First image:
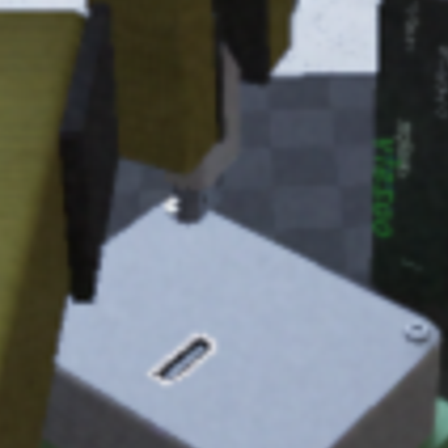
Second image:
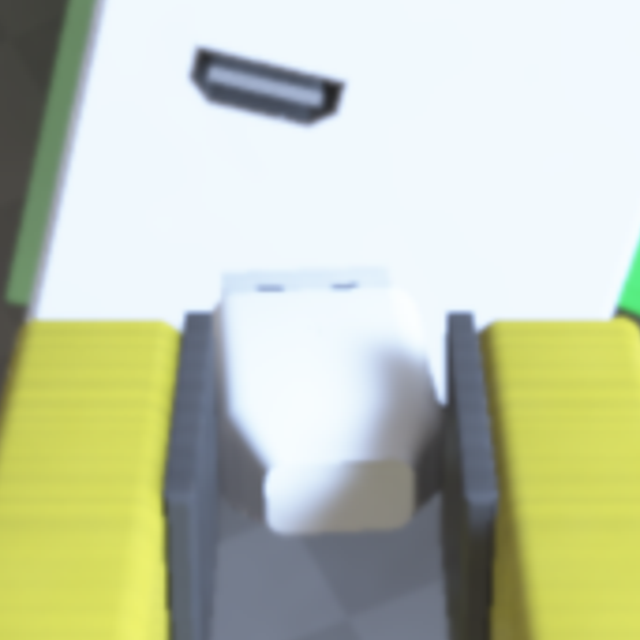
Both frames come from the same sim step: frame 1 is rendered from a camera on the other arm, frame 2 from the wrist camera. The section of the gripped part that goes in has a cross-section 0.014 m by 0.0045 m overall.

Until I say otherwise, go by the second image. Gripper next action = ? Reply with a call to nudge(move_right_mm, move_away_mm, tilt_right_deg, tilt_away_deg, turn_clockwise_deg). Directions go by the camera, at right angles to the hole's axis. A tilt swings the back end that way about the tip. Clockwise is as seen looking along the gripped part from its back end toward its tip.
nudge(-4.3, -3.2, -5, 1, 14)
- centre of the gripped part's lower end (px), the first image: (202, 207)
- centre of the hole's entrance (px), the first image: (185, 359)
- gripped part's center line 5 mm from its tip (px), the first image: (201, 185)
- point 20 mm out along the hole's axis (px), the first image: (180, 285)
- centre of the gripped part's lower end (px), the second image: (303, 291)
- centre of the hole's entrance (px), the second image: (265, 89)
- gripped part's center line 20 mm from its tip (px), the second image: (323, 402)
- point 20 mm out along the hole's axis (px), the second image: (259, 170)
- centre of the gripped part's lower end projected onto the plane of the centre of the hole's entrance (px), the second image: (307, 122)
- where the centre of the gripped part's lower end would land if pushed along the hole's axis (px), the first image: (208, 351)
